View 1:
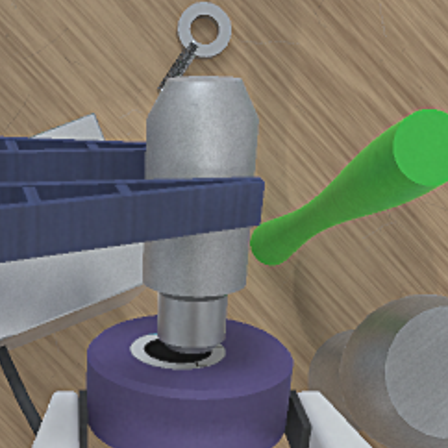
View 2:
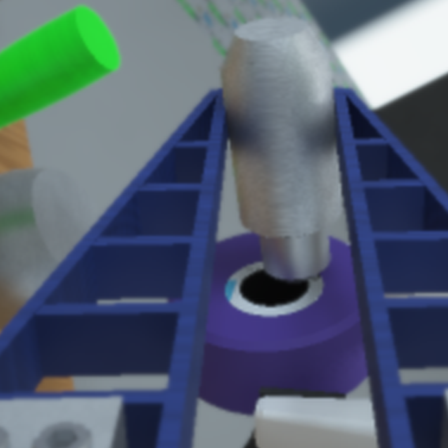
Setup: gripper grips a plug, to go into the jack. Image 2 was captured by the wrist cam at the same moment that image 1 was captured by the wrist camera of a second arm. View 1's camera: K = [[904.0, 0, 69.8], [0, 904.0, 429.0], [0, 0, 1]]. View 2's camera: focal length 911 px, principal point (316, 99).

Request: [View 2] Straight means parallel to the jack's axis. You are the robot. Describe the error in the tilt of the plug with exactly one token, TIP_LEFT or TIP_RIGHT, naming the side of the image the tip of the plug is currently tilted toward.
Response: TIP_RIGHT
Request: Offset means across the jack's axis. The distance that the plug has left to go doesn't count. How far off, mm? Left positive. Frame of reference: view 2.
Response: -5 mm
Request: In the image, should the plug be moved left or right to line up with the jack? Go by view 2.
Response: Left
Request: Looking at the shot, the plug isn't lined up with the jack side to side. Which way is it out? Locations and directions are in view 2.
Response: Right
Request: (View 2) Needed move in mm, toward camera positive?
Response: 1 mm
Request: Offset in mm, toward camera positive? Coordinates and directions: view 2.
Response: -1 mm
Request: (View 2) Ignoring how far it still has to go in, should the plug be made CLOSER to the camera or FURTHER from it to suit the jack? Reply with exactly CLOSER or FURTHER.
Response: CLOSER
